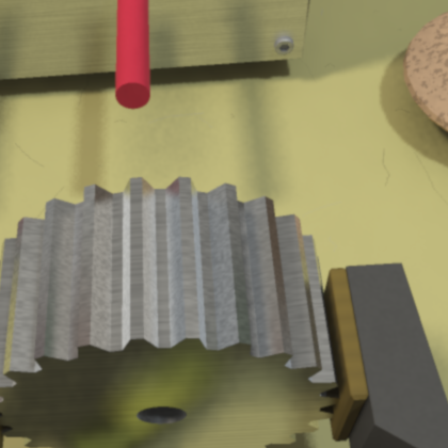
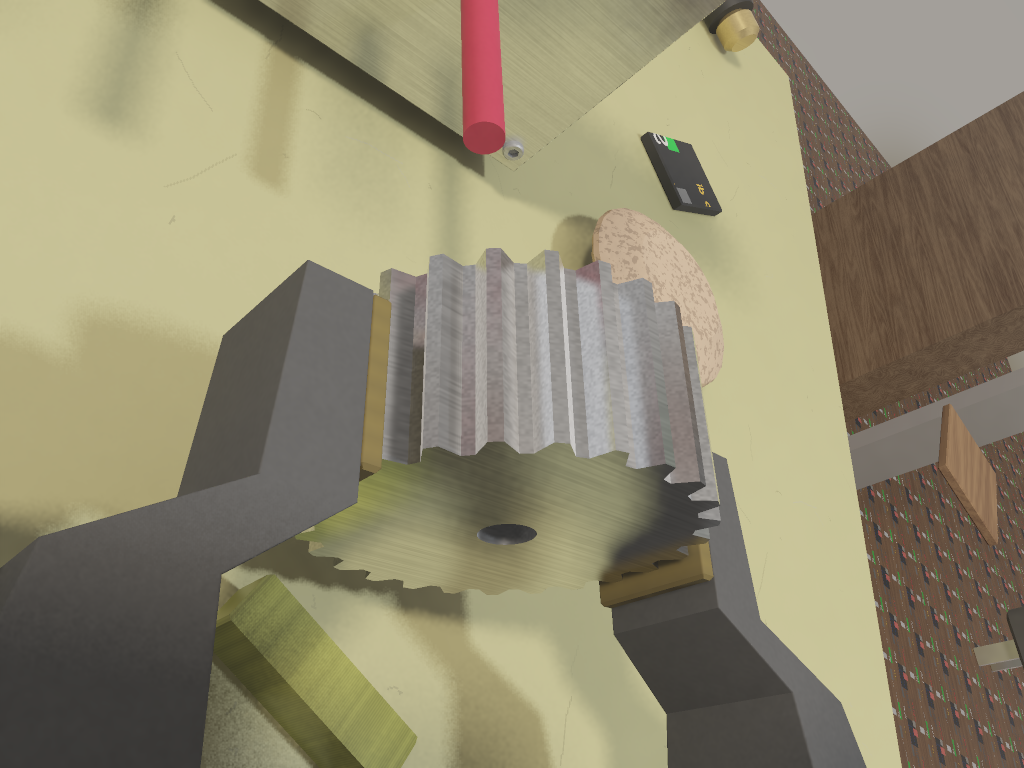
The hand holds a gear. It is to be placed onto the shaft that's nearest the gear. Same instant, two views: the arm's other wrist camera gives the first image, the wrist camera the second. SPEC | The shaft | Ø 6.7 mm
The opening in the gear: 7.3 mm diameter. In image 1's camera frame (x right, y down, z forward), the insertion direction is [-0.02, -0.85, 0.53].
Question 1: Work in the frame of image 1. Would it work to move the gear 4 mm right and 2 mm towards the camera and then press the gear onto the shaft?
Not yet. That move goes the wrong way. Shift the gear 4 mm left and 2 mm towards the camera. Then guide it straight on.
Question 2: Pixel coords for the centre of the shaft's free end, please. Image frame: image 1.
(132, 96)
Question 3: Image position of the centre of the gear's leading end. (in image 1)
(158, 277)
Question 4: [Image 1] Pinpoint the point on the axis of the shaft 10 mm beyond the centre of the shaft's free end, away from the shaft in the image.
(132, 134)
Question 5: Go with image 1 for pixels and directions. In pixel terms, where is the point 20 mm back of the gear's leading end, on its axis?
(161, 391)
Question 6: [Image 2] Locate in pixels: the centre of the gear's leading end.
(503, 368)
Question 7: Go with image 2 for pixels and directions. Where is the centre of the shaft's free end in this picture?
(484, 138)
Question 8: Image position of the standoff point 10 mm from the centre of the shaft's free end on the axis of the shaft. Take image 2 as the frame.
(486, 184)
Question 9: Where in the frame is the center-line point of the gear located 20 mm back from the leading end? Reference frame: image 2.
(506, 506)
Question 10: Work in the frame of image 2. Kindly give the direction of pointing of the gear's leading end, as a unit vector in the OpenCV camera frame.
[-0.02, -0.86, 0.50]
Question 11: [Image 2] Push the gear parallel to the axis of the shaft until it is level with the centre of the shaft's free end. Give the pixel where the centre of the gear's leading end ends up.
(494, 158)
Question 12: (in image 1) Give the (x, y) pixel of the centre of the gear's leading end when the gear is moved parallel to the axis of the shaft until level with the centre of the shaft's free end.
(154, 102)
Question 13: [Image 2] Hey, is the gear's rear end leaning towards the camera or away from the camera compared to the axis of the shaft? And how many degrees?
Away, 1°
